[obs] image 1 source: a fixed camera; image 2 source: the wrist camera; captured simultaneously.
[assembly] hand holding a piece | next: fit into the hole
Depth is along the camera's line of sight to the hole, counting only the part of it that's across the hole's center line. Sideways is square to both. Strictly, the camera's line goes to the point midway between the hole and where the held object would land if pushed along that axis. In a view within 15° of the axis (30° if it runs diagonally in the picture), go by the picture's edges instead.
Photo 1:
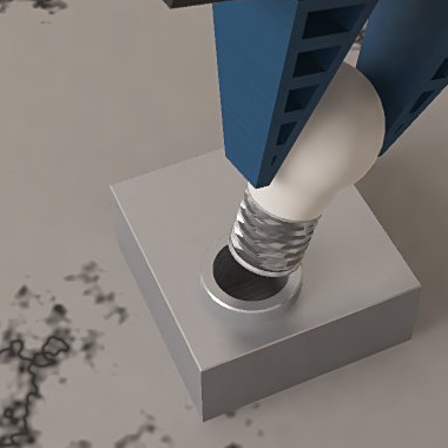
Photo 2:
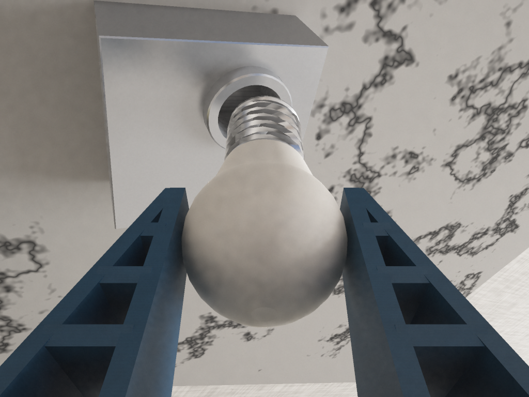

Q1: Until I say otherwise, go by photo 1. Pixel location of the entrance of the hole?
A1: [251, 268]
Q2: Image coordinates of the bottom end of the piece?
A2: [263, 251]
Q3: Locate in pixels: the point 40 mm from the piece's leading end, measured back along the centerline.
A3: [322, 105]
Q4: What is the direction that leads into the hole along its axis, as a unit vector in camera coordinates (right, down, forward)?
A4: [0.01, 0.65, 0.76]
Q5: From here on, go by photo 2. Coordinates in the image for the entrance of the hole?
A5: [251, 116]
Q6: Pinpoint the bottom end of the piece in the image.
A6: [264, 126]
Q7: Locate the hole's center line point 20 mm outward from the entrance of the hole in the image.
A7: [278, 162]
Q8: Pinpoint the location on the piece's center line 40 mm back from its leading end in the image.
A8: [264, 265]
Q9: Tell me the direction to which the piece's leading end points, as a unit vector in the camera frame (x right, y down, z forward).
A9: [0.00, -0.69, 0.72]
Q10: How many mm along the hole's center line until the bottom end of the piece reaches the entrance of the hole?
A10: 11.1 mm
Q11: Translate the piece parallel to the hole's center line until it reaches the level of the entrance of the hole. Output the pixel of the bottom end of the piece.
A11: [249, 102]
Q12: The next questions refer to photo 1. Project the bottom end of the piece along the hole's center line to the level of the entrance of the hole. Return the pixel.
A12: [262, 280]
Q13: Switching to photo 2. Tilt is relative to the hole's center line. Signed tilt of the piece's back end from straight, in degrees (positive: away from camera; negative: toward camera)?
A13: -8°
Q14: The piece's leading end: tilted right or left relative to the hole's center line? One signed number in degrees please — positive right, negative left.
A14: +17
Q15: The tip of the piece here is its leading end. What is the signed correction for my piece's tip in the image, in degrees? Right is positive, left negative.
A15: -17°
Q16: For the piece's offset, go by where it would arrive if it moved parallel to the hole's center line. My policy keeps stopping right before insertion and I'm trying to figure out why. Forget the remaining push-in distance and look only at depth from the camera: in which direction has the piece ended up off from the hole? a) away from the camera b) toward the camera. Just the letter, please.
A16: b
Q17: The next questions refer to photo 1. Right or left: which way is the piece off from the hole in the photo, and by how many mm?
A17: Right, 2.6 mm
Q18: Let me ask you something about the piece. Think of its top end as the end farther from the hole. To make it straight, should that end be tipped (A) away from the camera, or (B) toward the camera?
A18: B
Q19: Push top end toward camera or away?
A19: toward
